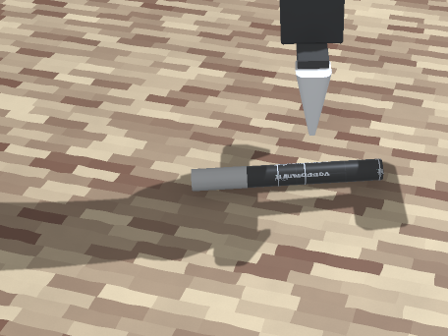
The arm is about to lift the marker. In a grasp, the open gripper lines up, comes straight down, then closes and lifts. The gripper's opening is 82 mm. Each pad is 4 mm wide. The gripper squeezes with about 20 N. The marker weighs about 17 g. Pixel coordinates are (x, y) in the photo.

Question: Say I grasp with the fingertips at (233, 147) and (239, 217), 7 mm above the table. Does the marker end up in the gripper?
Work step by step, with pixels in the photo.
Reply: Way in: clear.
The fingers overlap it by 9 mm from their tips.
Width at the pads: 15 mm
Once gripped, the pads press on it head-on.
Weight: about 17 g
Center of mass: (287, 174), 37 mm horizontally from the middle of where it's gripped
The pads can hold that.
Answer: Yes.
